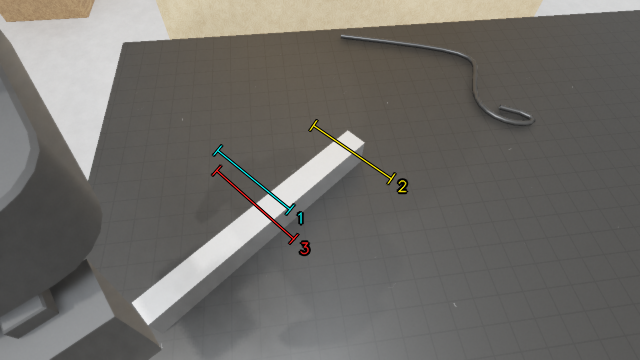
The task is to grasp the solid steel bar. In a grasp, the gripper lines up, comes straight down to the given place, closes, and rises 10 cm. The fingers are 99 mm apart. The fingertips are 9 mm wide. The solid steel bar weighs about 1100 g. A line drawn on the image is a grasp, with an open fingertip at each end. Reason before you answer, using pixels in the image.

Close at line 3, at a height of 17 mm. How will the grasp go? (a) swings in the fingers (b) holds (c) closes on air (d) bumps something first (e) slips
Open fingertips: (216, 170) and (293, 238)
Way in: clear.
The fingers overlap it by 12 mm from their tips.
Width at the pads: 21 mm
Once gripped, the pads press on it head-on.
Weight: about 1100 g
Center of mass: (266, 219), 3 mm horizontally from the middle of where it's gripped
The pads can hold that.
Answer: b
